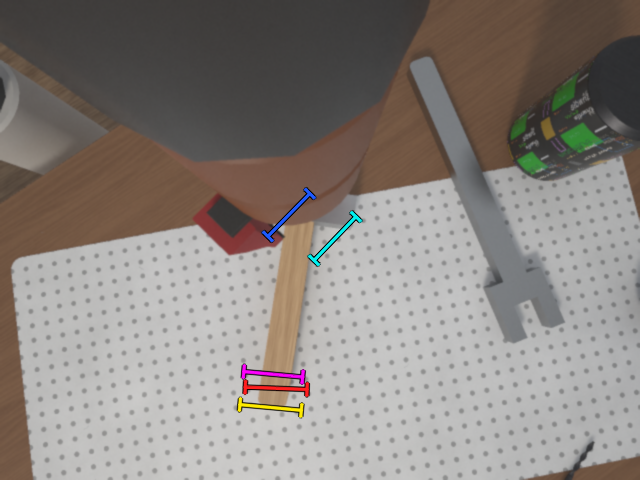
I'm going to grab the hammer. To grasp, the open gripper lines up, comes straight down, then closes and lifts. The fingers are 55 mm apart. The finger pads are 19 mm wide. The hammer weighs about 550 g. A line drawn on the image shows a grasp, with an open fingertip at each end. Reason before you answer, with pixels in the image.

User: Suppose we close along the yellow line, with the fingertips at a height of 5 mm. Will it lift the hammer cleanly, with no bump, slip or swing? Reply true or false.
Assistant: Open fingertips: (239, 404) and (301, 410)
Way in: clear.
The fingers overlap it by 16 mm from their tips.
They meet a corner or a slope.
That's too steep for friction to hold.
Answer: false
